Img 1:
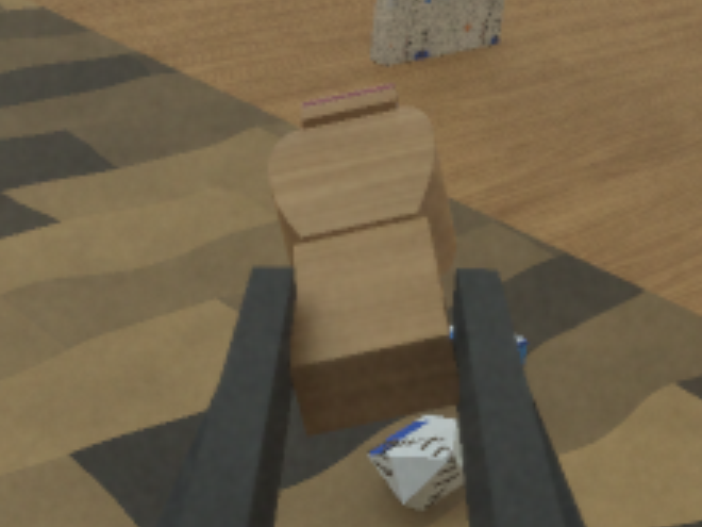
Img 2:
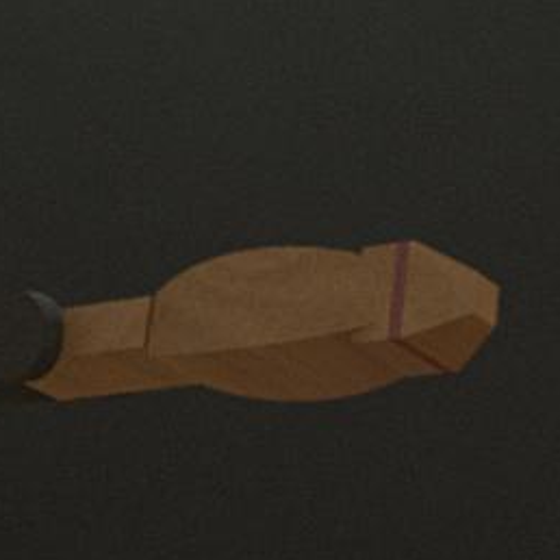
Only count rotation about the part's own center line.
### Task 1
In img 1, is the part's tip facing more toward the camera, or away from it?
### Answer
Away

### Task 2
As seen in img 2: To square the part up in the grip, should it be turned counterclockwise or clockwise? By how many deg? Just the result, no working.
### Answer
Counterclockwise, 13°

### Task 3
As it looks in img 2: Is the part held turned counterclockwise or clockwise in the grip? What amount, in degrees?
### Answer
Clockwise, 13°
